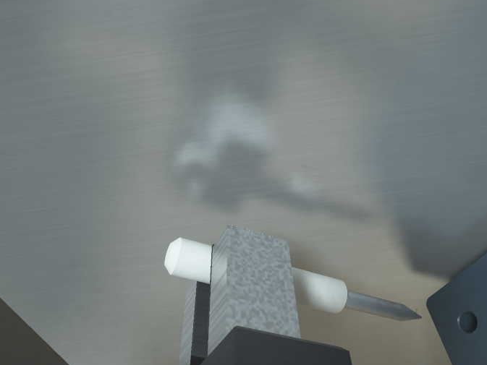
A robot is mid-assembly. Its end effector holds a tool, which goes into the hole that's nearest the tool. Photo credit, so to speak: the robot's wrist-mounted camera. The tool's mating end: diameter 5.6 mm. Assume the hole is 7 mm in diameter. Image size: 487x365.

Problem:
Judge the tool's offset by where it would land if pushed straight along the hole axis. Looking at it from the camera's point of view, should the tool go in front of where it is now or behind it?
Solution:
front
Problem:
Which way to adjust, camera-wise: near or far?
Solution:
Near.
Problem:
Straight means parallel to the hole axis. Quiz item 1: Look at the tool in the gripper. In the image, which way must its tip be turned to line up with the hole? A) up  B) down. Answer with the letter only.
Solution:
A
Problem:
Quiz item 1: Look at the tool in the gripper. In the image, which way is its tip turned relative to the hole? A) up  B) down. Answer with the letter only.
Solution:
B
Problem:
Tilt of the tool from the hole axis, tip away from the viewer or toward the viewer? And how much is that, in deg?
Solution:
Away, 1 degree
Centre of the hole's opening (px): [467, 322]
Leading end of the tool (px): [420, 317]
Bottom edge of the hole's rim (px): [466, 332]
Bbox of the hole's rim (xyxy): [458, 311, 476, 332]
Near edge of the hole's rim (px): [476, 323]
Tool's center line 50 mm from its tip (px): [290, 284]
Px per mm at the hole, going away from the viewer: 2.6
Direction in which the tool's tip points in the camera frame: [0.92, 0.28, 0.28]
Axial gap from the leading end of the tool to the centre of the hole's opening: 17.5 mm
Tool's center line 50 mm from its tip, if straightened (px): [287, 289]
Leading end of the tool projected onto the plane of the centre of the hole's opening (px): [461, 325]
